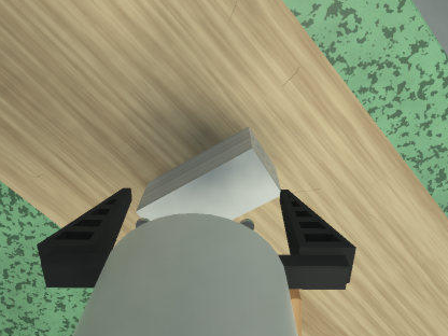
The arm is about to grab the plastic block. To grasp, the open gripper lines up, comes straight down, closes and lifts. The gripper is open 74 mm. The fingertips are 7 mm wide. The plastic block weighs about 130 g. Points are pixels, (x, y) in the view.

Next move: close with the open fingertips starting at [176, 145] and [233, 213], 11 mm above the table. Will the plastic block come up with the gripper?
Yes
